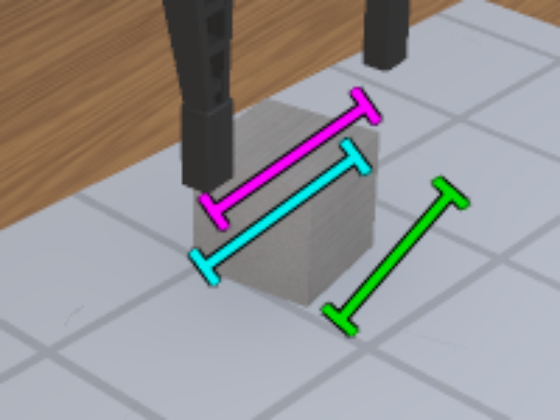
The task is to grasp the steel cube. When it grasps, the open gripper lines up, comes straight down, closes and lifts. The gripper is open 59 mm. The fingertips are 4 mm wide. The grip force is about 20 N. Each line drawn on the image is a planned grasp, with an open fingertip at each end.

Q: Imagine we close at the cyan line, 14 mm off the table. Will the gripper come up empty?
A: No.
